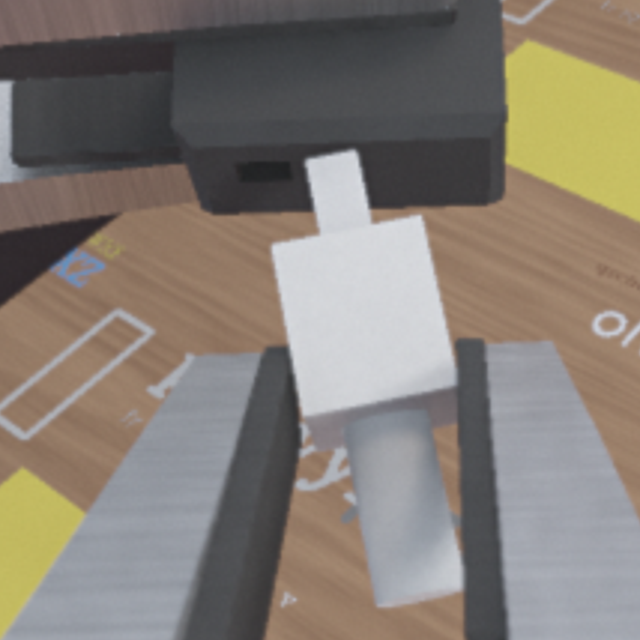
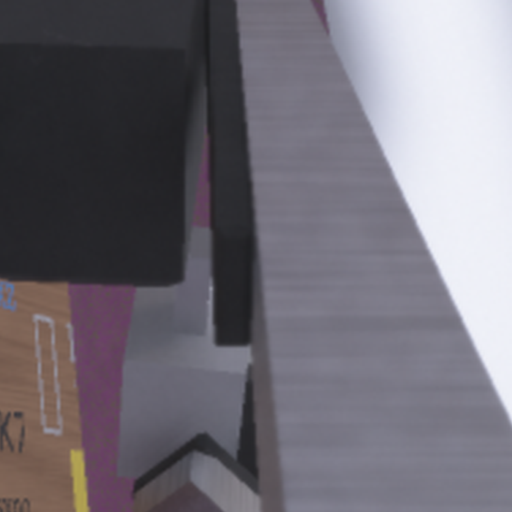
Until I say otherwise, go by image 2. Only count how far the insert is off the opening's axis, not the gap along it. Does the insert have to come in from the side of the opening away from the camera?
Yes
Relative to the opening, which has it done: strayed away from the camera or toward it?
away
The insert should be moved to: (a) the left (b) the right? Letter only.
a
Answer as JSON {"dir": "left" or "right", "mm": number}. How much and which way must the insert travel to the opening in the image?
{"dir": "left", "mm": 6.1}
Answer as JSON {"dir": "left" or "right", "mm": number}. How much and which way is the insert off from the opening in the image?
{"dir": "right", "mm": 6.1}
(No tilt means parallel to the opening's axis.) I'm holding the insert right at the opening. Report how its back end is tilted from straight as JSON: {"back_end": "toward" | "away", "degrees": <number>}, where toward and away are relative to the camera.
{"back_end": "away", "degrees": 10}
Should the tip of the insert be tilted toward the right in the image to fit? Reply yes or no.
no
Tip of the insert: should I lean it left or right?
Left.
